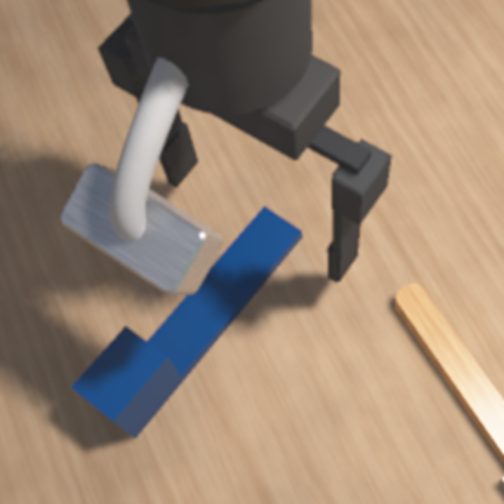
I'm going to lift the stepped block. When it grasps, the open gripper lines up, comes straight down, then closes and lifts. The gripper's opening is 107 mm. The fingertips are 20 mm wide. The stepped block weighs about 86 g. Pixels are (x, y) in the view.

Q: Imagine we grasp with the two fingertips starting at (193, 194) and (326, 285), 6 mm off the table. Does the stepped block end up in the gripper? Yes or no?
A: Yes
